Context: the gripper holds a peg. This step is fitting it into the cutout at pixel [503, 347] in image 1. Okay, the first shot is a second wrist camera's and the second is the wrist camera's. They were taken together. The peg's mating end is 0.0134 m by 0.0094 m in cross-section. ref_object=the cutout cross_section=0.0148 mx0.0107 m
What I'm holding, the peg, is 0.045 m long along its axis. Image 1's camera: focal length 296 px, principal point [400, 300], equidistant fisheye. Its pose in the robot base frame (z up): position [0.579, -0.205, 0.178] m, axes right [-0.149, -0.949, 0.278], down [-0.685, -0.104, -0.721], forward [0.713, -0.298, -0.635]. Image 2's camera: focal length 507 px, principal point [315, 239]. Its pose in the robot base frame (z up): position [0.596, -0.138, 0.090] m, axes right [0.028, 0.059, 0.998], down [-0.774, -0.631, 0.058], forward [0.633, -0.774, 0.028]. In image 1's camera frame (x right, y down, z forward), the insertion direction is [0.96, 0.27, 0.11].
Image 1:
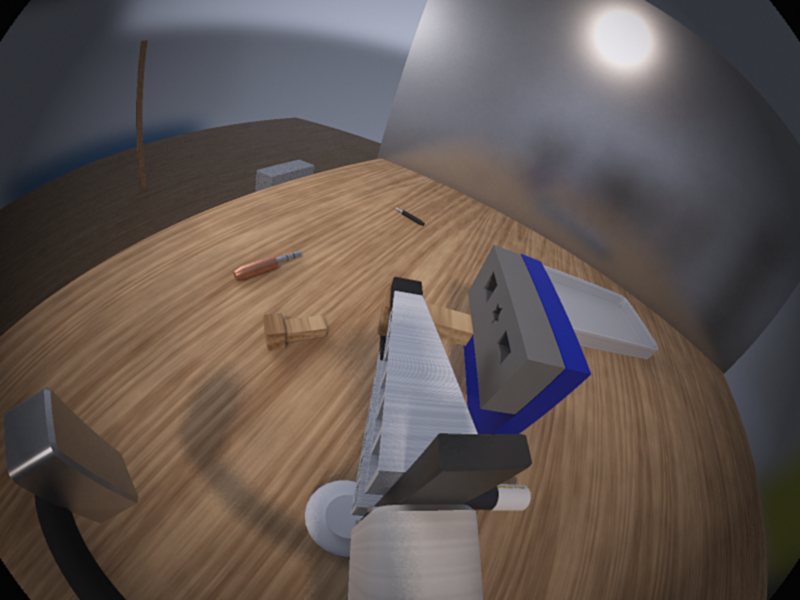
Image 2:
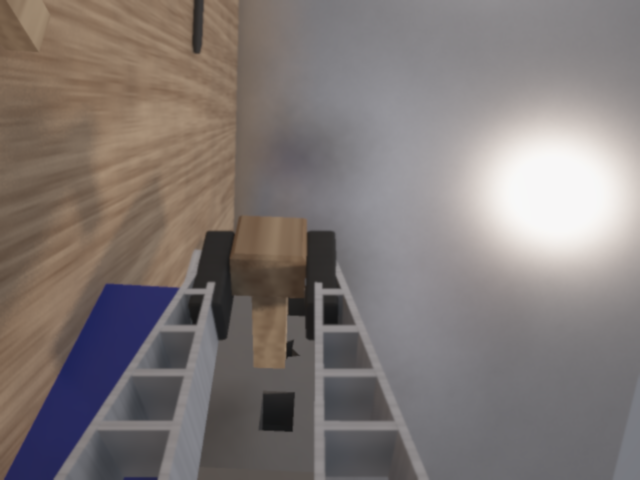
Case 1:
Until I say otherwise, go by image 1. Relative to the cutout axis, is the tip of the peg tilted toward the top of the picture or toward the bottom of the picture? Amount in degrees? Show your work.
Tip at [468, 330]
30 mm back along its center line: [412, 315]
If it were straight, that would be at [412, 315]
The difference has a component of 0.5 px toward the bottom of the picture
At about 2.03 px/mm, that's 0.5 / 2.03 = 0.2 mm
Its rear end leans asin(0.2 / 30) = 0° that way
Final answer: 0°
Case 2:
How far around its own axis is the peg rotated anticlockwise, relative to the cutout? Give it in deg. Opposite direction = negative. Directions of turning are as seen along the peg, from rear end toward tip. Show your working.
Across its tip, its midline runs from [464, 336] to [472, 323]
Matched to the cutout, that would run from [464, 336] to [472, 324]
So it's rolled about 1° anticlockwise
Final answer: 1
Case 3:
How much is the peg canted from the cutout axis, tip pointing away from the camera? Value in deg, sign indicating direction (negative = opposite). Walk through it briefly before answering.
If it were straight, the peg would be seen about 69° from end-on
It's seen about 70° from end-on
Its rear end leans 70 - 69 = 1° further from the camera, so its tip points nearer to the camera
Final answer: -1
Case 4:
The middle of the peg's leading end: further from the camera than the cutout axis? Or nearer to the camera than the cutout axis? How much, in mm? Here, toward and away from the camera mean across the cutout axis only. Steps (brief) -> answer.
Image 1: tip at [468, 330], cutout at [503, 347]
Image 2: tip at [270, 351], cutout at [277, 410]
Let g be the gap along the axis, d the offset away from image 1's camera, and s the offset downward in image 1
s ≈ -3.9 mm
In image 1 it looks 19.7 mm out along the axis: 0.88 g + 0.47 d + 0.01 s = 19.7
In image 2 it looks -2.6 mm across the axis (right is positive): -0.64 d - 0.77 s = -2.6
Solving: g = 17.8 mm, d = 8.8 mm
Final answer: Further, 8.8 mm
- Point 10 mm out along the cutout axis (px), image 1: [486, 342]
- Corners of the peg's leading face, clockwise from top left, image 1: [470, 315], [473, 333], [465, 345], [463, 327]
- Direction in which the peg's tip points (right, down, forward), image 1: [0.96, 0.26, 0.11]
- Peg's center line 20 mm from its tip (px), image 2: [270, 304]
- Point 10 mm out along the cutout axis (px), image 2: [277, 391]
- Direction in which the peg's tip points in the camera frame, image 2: [-0.05, 0.80, 0.59]
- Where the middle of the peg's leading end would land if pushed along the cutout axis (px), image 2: [270, 386]
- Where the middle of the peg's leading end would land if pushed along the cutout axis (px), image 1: [497, 338]
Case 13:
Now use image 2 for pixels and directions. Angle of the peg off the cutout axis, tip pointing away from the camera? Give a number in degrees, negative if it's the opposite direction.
0
